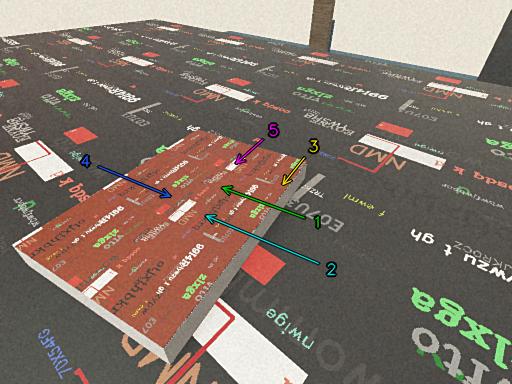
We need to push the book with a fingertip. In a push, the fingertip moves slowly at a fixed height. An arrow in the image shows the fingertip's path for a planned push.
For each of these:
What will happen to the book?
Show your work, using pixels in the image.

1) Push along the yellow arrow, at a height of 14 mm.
Center of mass: (188, 205)
Path: (304, 157) to (283, 184)
Looking along the push, its line passes 57 mm left of the center of mass.
Pushing on the left turns it clockwise.
Answer: It slides, and turns clockwise by about 10° (seen from above).
